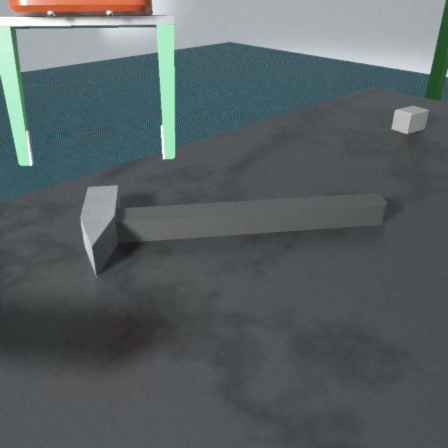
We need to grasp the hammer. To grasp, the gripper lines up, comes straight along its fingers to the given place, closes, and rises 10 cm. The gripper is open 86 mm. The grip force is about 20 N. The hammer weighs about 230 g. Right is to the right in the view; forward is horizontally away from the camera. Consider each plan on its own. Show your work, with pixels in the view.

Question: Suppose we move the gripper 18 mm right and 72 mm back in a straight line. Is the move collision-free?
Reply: Path of the gripper's tip: [99, 161] to [102, 212]
Height above the table: 37 mm to 37 mm
Nothing is in the way.
Answer: Yes

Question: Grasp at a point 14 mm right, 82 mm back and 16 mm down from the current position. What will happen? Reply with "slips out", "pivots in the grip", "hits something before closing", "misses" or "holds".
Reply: Open fingertips: [10, 253] and [173, 242]
Their height above the table: 21 mm
Way in: clear.
Between the pads: nothing. They close 2 mm to the side of it.
Answer: misses

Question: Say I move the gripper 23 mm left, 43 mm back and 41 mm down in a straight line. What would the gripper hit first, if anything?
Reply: Path of the gripper's tip: [99, 161] to [55, 247]
Height above the table: 37 mm to -4 mm
After 42 mm, a finger hits the hammer at [139, 212].
Answer: The hammer

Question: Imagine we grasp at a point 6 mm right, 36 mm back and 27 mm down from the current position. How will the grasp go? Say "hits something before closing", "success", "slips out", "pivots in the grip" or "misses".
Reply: Open fingertips: [29, 226] and [168, 218]
Their height above the table: 11 mm
Way in: a finger hits the hammer at [168, 210].
Answer: hits something before closing

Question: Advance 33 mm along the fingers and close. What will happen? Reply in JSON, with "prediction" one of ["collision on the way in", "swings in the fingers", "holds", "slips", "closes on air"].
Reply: Open fingertips: [39, 213] and [166, 205]
Their height above the table: 6 mm
Way in: clear.
The fingers overlap it by 16 mm from their tips.
Width at the pads: 19 mm
Once gripped, the pads press on it head-on.
Weight: about 230 g
Center of mass: [121, 220]
The pads can hold that.
Answer: {"prediction": "holds"}
